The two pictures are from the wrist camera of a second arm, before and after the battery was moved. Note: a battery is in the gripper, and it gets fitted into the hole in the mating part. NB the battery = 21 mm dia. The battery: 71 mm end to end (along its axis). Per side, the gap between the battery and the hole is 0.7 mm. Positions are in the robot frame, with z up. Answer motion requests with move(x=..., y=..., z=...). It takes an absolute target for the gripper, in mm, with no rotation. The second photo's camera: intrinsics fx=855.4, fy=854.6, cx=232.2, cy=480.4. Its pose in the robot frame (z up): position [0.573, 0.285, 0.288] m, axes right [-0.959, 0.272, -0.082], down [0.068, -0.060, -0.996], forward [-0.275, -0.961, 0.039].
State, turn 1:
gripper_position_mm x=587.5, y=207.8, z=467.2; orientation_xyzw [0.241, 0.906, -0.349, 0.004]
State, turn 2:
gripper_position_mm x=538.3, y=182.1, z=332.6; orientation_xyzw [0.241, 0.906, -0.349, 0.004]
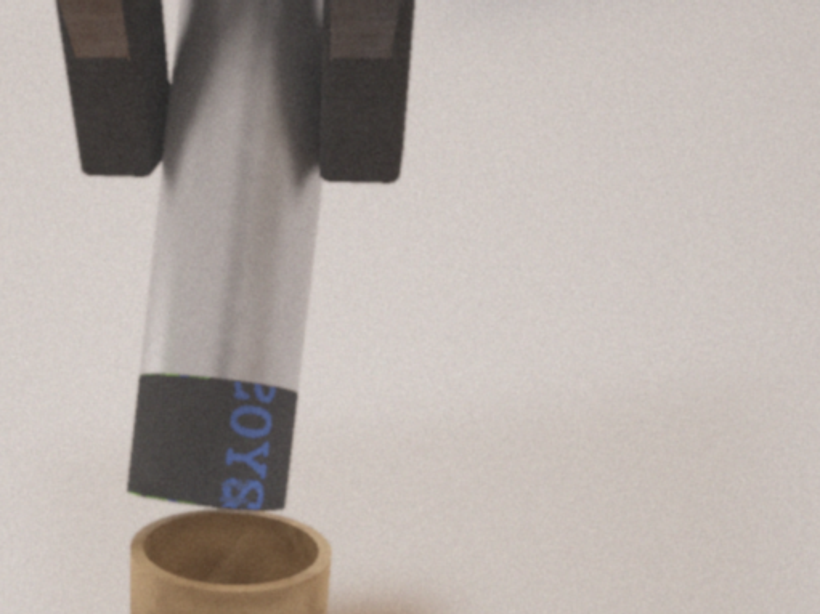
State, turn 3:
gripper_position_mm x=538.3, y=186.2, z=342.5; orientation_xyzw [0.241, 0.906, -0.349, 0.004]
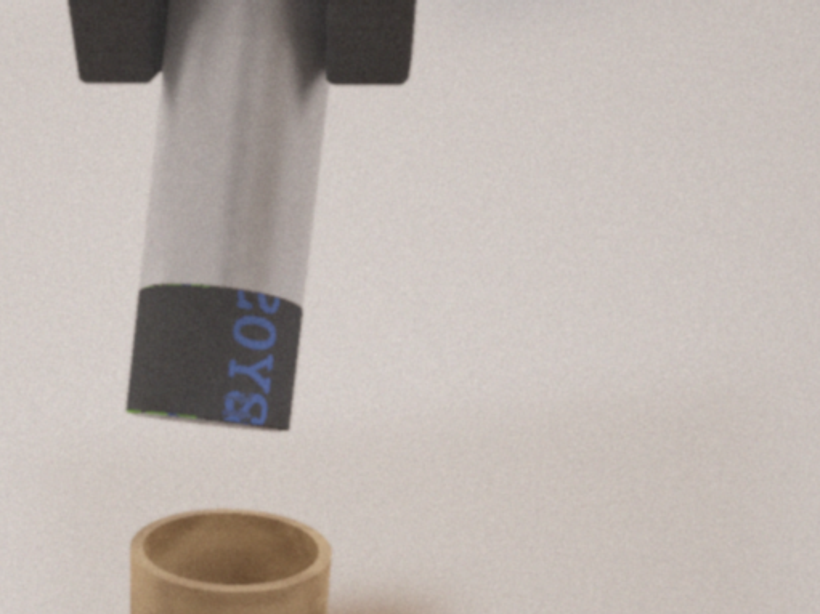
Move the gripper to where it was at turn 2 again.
move(x=538.3, y=182.1, z=332.6)
